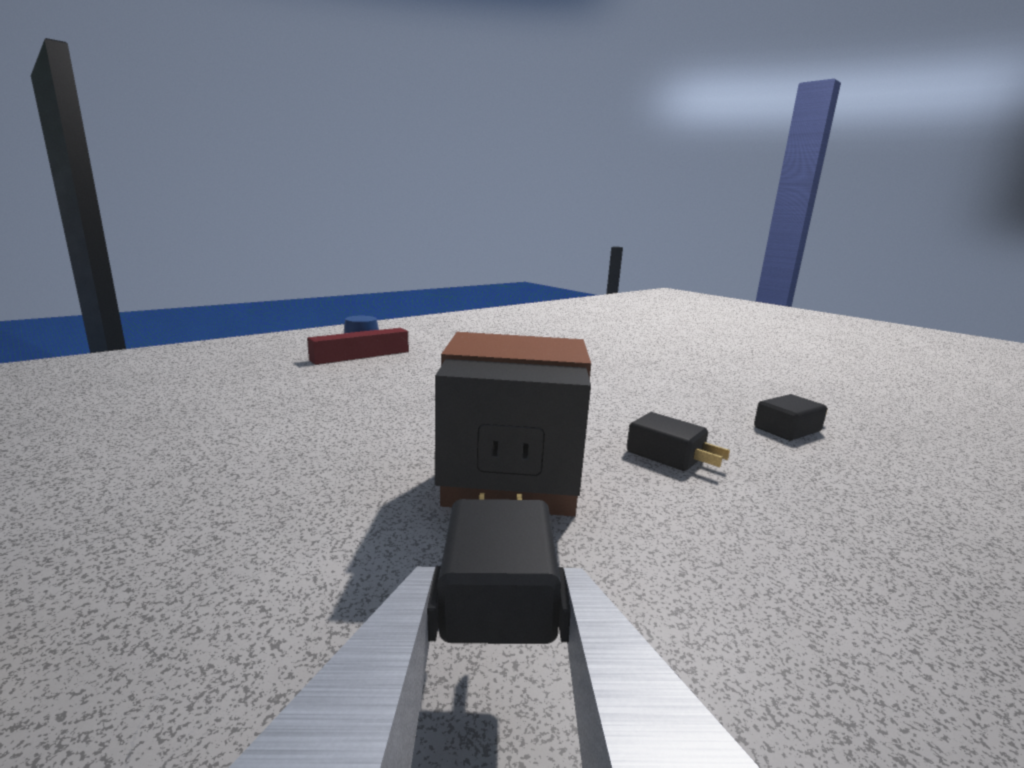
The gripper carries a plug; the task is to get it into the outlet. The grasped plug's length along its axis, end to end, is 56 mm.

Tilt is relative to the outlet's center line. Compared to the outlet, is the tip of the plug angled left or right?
Left.

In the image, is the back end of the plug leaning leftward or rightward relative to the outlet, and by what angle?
Rightward, 4°

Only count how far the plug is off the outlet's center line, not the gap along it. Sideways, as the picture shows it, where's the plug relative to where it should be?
Too far left

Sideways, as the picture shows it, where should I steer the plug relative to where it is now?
Further right

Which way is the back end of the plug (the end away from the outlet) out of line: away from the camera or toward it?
Toward it

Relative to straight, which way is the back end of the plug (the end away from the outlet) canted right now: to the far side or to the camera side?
Camera side

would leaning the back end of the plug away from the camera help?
yes
